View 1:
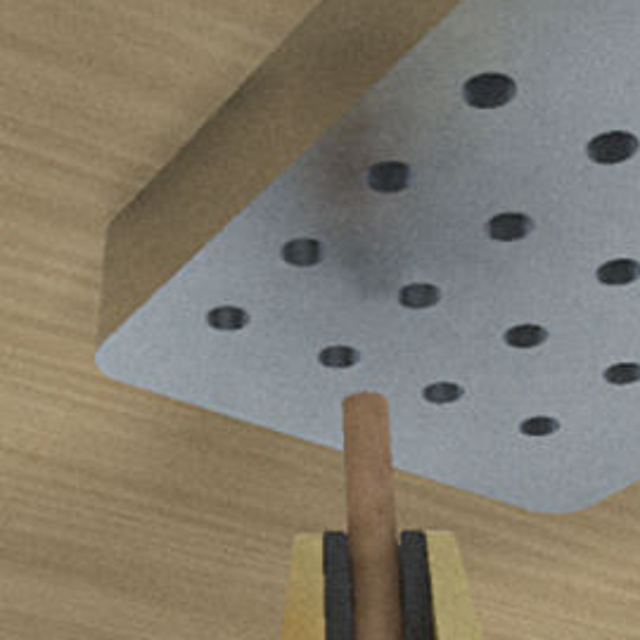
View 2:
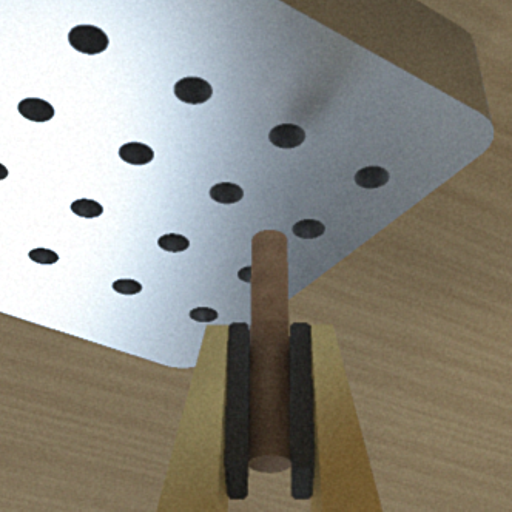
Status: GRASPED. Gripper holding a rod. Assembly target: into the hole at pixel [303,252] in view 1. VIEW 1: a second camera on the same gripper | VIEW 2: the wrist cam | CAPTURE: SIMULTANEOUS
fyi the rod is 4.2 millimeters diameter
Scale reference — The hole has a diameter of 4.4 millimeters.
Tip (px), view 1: (365, 403)
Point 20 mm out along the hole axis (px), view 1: (308, 460)
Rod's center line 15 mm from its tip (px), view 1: (373, 566)
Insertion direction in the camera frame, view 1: [0.00, -0.74, 0.67]
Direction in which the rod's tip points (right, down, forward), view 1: [0.00, -0.74, 0.67]
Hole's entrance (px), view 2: (308, 229)
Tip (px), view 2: (269, 240)
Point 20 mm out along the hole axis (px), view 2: (313, 366)
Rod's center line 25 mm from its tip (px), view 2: (269, 448)
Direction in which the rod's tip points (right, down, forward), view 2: [0.00, -0.74, 0.67]
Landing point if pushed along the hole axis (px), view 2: (269, 178)
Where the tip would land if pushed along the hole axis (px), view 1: (360, 314)
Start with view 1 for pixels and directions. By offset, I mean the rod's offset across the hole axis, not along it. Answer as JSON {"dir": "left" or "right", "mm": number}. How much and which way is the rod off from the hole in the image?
{"dir": "right", "mm": 4.9}
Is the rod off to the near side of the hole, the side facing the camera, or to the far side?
far
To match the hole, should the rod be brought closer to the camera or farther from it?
Closer
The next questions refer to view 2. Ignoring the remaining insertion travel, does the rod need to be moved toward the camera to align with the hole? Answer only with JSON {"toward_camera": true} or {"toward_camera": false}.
{"toward_camera": false}
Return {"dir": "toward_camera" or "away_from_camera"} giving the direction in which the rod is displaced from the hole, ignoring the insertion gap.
{"dir": "toward_camera"}
